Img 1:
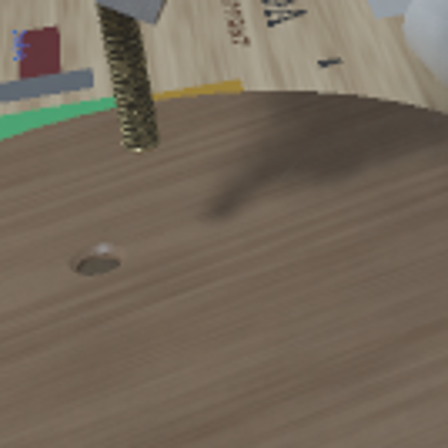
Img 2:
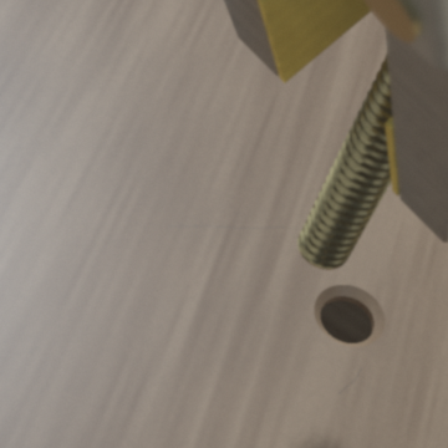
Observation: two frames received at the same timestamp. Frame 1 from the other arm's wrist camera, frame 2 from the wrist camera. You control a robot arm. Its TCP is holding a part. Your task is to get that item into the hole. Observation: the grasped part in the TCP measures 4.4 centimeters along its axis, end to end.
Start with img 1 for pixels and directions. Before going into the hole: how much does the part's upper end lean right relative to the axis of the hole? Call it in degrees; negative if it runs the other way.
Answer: +1
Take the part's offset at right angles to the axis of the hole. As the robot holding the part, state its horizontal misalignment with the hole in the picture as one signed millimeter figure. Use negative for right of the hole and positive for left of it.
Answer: -10.4 mm
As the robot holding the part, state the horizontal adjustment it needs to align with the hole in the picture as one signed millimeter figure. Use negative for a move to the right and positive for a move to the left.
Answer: +10.4 mm
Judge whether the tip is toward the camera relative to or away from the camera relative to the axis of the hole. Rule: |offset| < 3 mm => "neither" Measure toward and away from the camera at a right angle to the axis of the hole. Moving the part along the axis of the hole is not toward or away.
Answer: toward
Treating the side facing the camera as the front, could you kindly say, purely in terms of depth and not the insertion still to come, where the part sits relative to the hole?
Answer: In front of it
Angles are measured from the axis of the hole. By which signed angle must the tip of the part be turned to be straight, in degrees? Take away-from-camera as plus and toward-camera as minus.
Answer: +2°
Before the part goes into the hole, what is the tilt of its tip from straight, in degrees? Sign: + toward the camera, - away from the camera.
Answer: +2°
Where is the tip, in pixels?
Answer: (142, 145)
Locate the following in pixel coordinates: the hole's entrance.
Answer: (97, 259)
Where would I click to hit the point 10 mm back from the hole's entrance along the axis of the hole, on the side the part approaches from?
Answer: (85, 205)
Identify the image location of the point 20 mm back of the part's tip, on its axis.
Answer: (119, 22)
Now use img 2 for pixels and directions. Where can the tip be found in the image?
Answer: (323, 248)
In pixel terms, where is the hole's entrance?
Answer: (349, 315)
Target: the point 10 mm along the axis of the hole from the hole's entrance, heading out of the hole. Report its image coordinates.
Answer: (373, 269)
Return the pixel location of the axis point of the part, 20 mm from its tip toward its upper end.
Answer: (384, 130)
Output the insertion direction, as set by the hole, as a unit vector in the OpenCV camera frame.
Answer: [-0.34, 0.56, 0.75]
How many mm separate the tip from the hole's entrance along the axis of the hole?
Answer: 21.0 mm
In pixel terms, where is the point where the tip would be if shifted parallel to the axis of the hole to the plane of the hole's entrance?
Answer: (275, 350)
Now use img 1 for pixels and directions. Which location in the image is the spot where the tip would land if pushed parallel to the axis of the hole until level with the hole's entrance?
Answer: (165, 261)
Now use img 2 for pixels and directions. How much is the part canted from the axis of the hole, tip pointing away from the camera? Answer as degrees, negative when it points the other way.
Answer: +1
